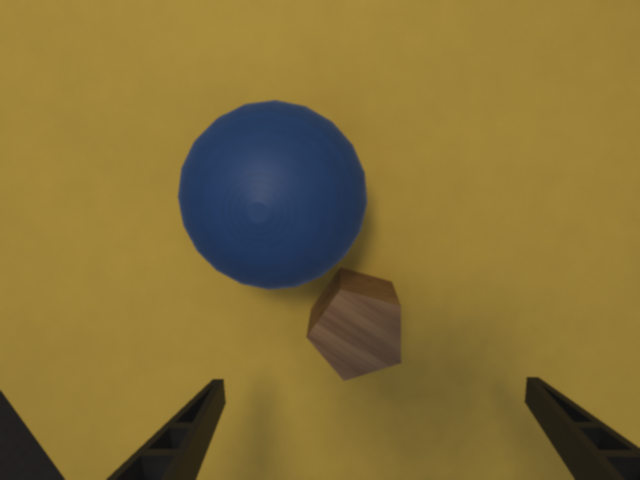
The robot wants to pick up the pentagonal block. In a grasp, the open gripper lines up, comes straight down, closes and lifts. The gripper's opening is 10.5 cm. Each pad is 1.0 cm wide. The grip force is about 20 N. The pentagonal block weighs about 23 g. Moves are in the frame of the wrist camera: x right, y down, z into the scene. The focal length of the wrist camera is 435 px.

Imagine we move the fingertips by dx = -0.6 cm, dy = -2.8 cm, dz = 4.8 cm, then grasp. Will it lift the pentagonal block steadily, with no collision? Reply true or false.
true

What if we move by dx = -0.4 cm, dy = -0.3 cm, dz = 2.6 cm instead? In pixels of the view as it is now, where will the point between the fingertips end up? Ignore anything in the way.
(354, 362)

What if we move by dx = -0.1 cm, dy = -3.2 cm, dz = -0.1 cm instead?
(370, 299)
